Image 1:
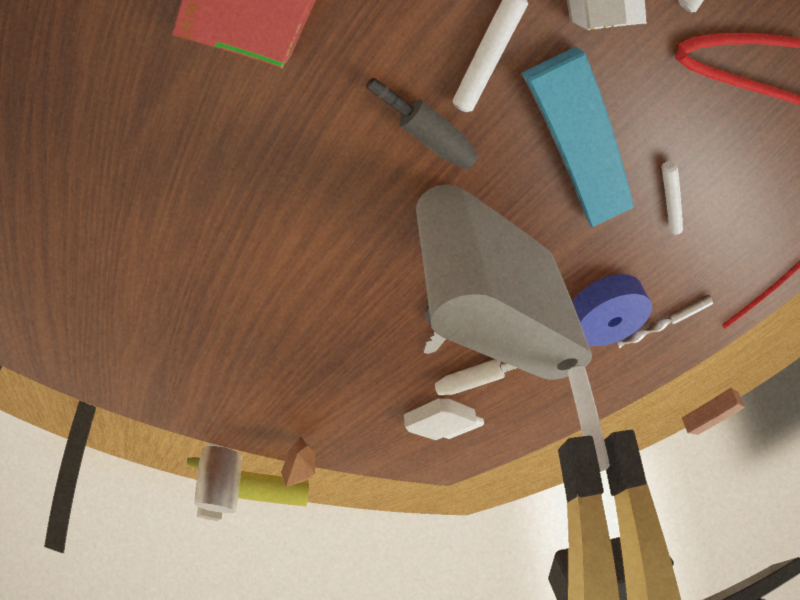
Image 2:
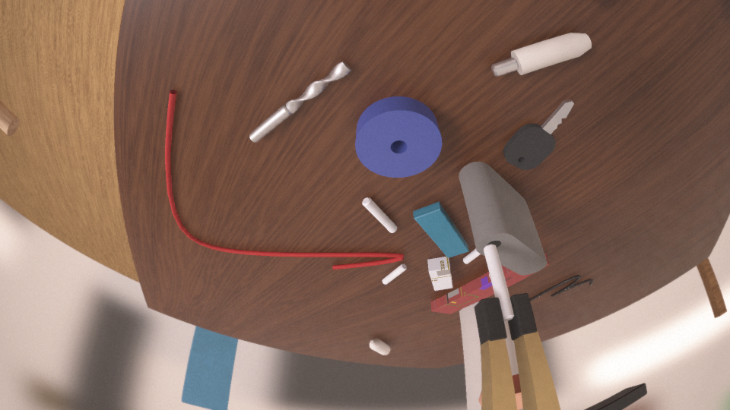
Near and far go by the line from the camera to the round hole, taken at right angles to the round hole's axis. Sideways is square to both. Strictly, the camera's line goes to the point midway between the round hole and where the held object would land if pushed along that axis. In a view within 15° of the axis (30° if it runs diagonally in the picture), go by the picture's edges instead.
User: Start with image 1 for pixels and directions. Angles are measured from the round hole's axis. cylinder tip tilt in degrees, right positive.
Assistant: 2

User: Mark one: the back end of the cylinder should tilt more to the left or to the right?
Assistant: right

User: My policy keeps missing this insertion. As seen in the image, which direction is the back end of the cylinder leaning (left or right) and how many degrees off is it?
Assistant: Left, 2 degrees

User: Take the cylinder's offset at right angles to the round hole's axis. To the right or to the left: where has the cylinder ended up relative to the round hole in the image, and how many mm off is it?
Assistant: To the right, 2.3 mm

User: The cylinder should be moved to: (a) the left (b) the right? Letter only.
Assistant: a

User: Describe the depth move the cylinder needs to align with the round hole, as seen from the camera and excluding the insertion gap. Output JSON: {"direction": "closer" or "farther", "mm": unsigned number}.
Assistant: {"direction": "closer", "mm": 2.2}

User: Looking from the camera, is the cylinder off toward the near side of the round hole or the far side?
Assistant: Far side

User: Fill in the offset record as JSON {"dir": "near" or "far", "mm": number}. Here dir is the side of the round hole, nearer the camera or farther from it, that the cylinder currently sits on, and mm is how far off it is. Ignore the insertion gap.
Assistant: {"dir": "far", "mm": 2.2}
